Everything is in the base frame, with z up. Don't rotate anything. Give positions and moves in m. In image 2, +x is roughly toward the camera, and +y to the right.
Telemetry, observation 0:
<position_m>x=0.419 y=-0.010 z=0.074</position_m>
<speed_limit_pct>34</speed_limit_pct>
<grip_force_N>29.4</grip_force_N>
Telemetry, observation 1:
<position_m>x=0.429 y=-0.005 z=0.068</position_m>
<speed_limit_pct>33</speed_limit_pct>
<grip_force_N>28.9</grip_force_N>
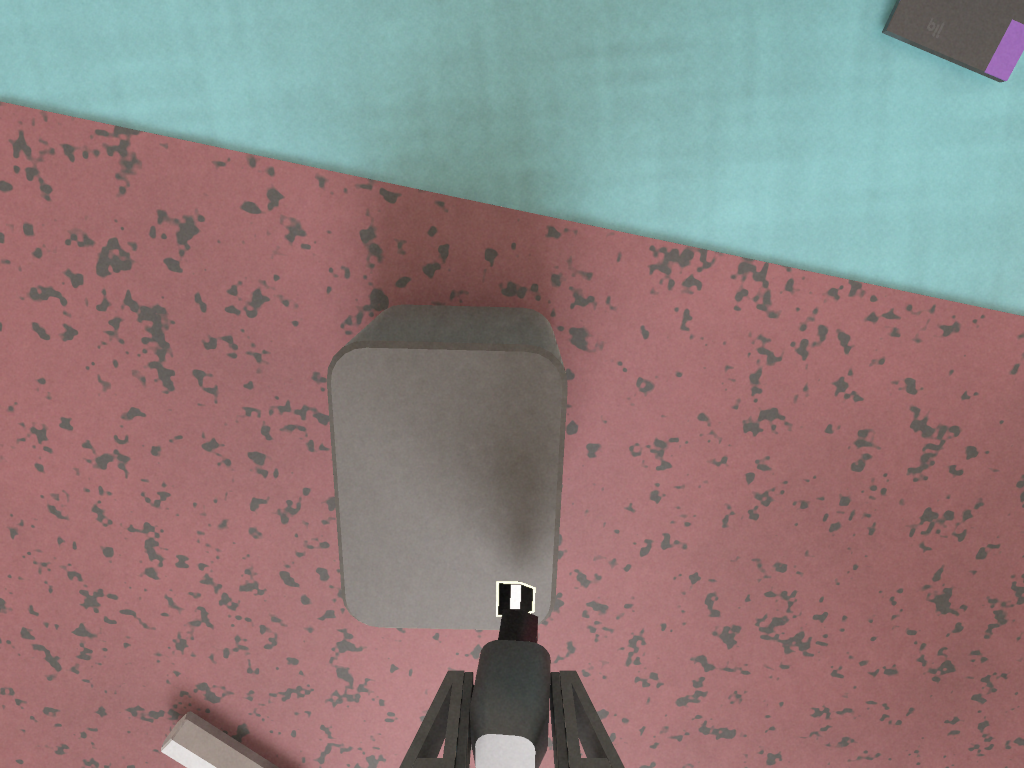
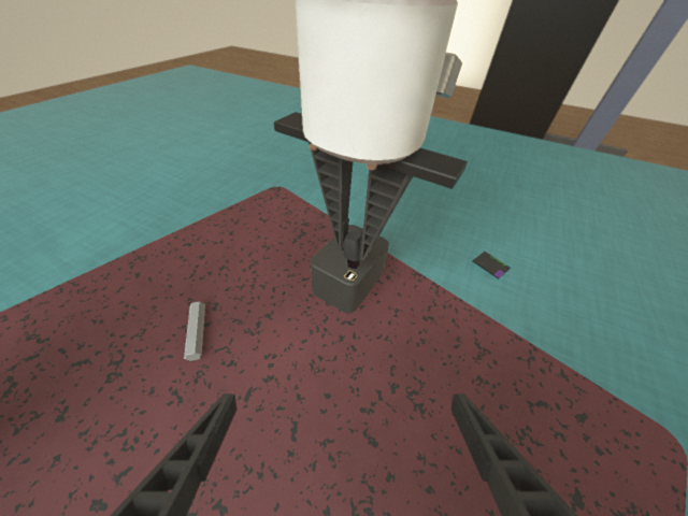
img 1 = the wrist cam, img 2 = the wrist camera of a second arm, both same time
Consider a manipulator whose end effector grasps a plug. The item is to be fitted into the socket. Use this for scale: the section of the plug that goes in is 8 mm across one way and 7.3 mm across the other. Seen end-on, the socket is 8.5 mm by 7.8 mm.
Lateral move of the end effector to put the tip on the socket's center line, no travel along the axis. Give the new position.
x=0.430 y=-0.007 z=0.068
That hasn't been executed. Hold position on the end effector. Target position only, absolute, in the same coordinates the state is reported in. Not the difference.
x=0.429 y=-0.005 z=0.068
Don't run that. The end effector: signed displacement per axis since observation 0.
x=0.010 y=0.005 z=-0.006
